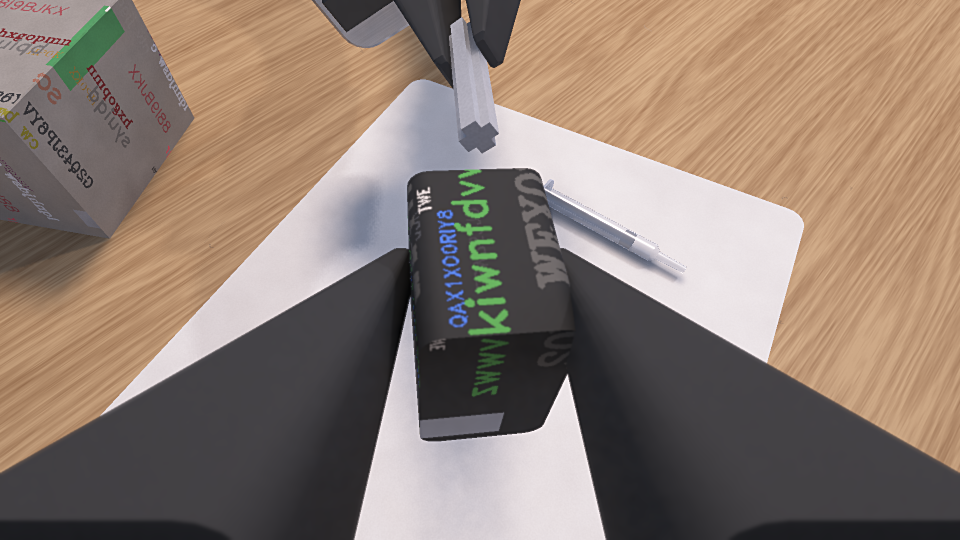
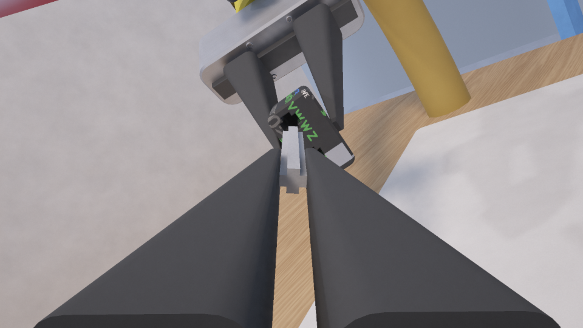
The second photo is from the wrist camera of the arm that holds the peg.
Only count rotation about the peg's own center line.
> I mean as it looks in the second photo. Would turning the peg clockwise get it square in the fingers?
No
